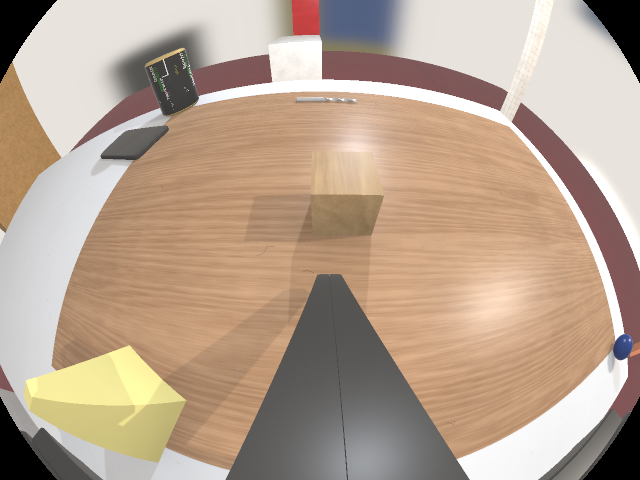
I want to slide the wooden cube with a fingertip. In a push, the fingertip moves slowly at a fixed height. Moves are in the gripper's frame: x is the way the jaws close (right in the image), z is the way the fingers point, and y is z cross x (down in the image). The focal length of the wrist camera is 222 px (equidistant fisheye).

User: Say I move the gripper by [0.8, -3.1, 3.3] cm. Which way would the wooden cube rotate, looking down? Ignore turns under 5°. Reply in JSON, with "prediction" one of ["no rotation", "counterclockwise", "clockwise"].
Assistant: {"prediction": "no rotation"}

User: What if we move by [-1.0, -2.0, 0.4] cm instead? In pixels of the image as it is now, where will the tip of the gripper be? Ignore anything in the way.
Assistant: [309, 238]

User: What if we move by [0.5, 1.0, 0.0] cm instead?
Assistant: [339, 293]

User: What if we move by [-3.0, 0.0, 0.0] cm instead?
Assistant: [271, 277]

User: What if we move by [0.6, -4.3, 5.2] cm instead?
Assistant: [334, 189]
